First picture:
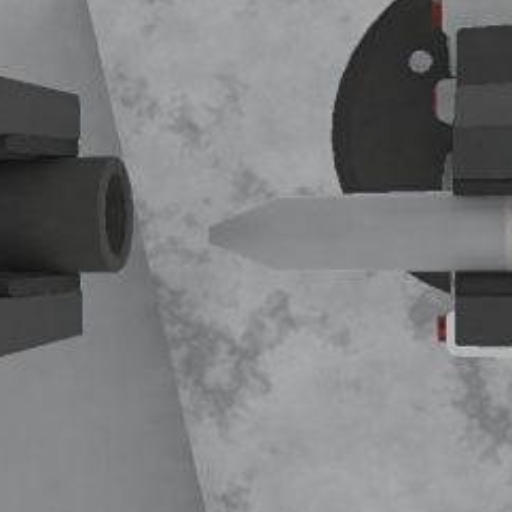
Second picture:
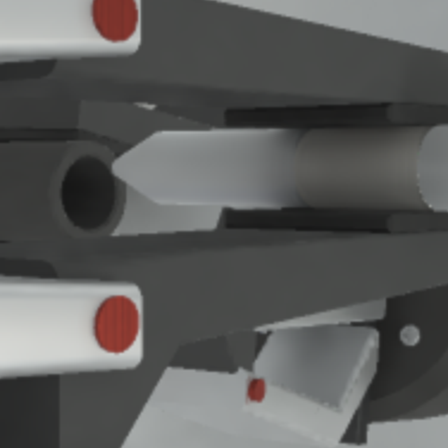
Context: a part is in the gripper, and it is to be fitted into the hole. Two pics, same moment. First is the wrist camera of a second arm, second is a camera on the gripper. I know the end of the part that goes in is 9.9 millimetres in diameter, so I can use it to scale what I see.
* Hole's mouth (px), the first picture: (118, 214)
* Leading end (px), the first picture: (209, 235)
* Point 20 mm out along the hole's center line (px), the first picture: (271, 212)
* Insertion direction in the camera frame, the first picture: [-0.92, 0.01, 0.39]
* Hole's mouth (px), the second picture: (91, 193)
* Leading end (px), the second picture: (118, 167)
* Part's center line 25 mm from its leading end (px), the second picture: (252, 168)
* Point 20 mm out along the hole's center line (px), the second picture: (191, 194)
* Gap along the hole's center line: 11.0 mm
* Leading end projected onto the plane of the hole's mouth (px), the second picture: (64, 167)
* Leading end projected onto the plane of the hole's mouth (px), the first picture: (130, 235)
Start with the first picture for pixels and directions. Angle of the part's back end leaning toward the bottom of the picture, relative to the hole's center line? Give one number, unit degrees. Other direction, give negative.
-1
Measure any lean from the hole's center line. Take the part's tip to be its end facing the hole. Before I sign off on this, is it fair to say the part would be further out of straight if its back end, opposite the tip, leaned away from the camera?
Yes
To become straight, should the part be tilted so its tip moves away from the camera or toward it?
It should be tilted so its tip moves away from the camera.
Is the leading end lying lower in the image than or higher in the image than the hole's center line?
Lower
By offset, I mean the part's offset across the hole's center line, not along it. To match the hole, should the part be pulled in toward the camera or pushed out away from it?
Pulled in
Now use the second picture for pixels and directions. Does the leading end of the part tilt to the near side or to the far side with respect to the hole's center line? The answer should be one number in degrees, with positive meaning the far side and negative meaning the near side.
2
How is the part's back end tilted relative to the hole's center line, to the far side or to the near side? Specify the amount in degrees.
2° to the near side
